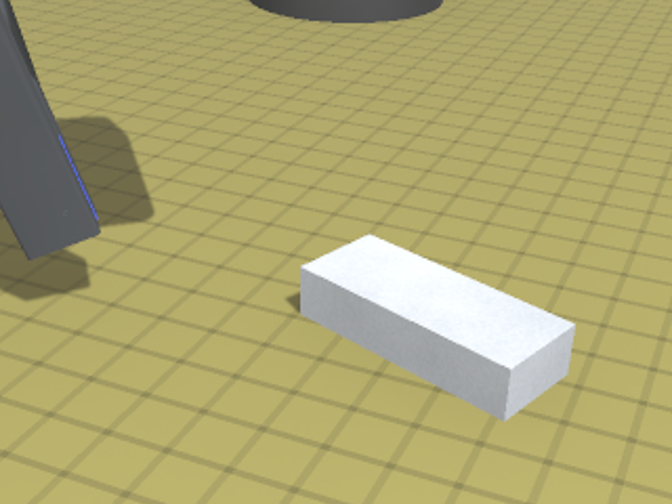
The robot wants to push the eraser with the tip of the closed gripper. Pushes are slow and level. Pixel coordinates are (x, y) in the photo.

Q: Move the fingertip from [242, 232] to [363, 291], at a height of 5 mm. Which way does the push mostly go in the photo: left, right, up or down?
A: right

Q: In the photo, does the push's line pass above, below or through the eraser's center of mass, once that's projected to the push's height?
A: Through it

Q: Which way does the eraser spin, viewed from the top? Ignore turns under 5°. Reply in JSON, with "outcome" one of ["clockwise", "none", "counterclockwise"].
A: {"outcome": "none"}
